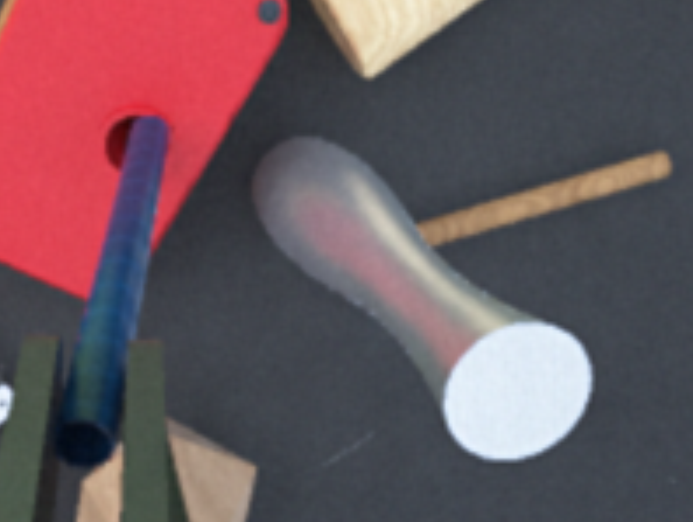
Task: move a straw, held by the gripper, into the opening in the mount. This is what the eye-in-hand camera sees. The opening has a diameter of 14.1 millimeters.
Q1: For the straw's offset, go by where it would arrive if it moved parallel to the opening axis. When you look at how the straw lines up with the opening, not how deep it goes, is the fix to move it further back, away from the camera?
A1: Yes

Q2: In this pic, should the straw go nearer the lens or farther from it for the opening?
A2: Farther

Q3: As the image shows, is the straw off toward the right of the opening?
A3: Yes

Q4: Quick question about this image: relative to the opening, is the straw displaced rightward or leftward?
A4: It's displaced rightward.

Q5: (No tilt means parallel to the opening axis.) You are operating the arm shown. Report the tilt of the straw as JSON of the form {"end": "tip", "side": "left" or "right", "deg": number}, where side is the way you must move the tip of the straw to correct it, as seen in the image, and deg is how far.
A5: {"end": "tip", "side": "left", "deg": 4}
